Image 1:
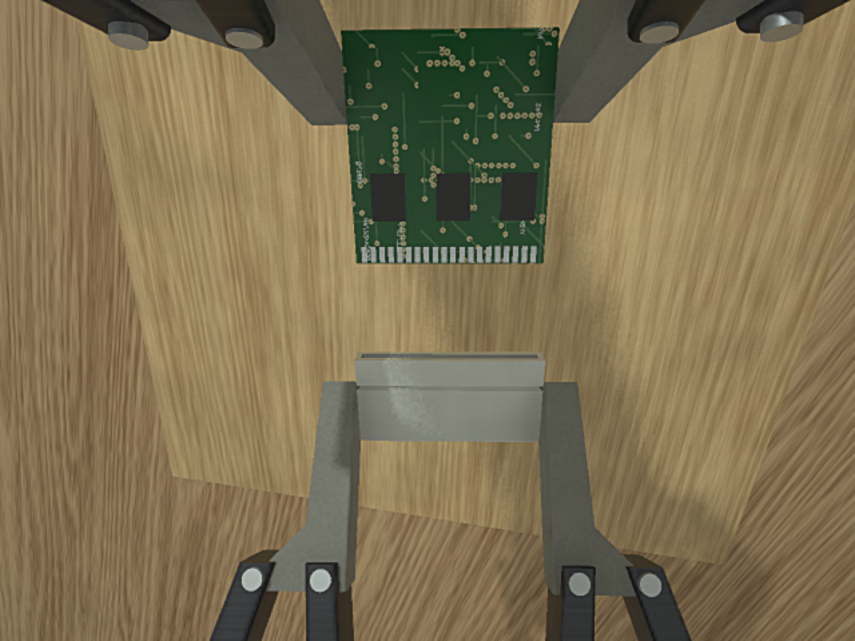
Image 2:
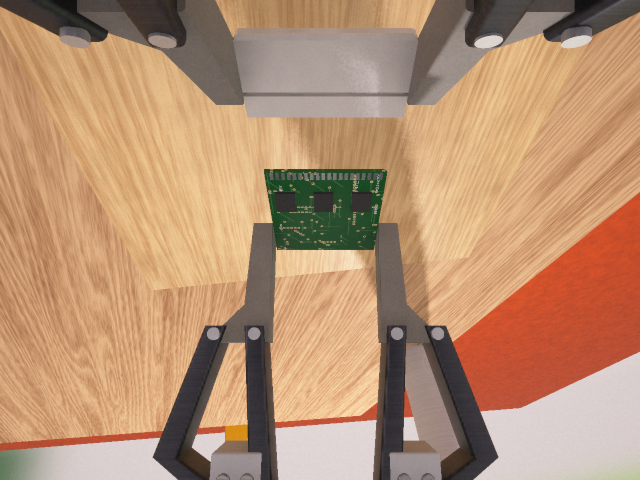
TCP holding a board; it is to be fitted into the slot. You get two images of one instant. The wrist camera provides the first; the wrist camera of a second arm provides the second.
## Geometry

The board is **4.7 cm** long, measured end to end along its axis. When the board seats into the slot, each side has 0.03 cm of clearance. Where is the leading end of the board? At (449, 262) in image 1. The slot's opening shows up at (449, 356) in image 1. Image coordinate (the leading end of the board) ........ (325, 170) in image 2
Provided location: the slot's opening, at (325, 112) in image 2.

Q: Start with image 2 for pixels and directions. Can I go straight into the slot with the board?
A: Yes. It's lined up and straight, so slide it straight in.
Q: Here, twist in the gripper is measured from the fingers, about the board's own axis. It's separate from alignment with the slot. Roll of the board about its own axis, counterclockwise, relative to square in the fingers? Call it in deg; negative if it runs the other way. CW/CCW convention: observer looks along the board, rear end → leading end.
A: 0
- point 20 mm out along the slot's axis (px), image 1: (449, 278)
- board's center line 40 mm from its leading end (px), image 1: (449, 70)
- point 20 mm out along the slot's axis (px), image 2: (325, 162)
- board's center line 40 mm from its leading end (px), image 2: (325, 238)
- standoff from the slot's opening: 23.7 mm
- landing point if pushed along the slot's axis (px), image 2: (325, 112)
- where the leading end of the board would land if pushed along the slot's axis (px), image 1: (449, 356)
